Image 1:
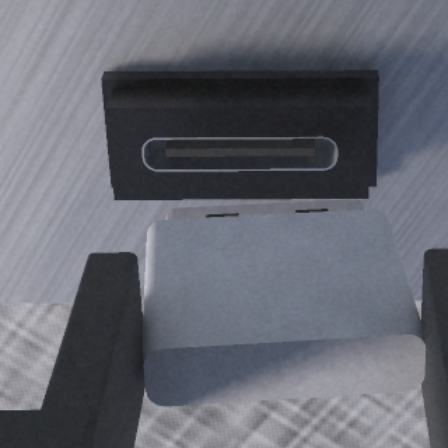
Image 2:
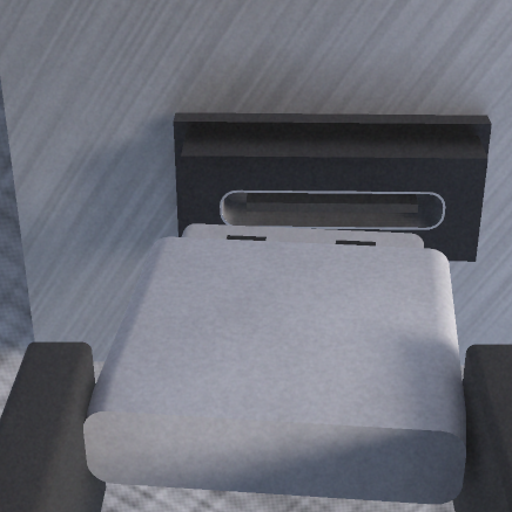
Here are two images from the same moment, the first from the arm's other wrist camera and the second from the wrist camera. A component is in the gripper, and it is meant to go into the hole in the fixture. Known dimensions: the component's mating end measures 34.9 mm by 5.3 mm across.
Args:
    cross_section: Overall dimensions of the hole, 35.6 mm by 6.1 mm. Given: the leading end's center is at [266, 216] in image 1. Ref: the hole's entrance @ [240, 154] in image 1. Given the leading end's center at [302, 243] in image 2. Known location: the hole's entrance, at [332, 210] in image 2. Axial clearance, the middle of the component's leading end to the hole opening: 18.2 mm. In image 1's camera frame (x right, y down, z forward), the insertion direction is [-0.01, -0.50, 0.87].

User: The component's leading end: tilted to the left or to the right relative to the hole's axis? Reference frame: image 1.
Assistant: left
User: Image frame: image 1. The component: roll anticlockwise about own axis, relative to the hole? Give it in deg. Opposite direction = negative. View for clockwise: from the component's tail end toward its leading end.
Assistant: 0
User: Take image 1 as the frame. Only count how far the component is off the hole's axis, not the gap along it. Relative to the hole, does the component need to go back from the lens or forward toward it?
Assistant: Forward toward the lens, 3.2 mm.
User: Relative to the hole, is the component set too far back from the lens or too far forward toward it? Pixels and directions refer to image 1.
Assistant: Too far back from the lens, 3.2 mm.
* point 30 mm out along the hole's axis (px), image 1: [232, 229]
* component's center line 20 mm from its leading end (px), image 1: [273, 273]
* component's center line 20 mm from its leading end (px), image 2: [291, 317]
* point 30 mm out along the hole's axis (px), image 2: [341, 309]
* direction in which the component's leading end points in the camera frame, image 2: [0.09, -0.48, 0.87]
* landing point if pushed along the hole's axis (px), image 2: [300, 189]
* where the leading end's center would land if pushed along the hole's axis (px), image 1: [268, 172]
